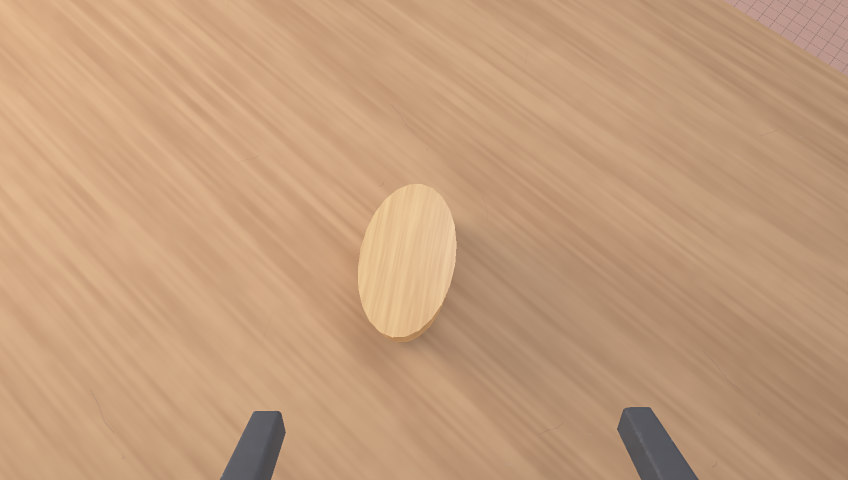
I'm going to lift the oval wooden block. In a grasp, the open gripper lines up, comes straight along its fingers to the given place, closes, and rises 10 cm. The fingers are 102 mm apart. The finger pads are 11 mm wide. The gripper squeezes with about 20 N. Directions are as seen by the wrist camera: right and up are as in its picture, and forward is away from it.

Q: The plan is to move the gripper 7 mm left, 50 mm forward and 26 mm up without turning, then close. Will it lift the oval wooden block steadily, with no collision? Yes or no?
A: Yes
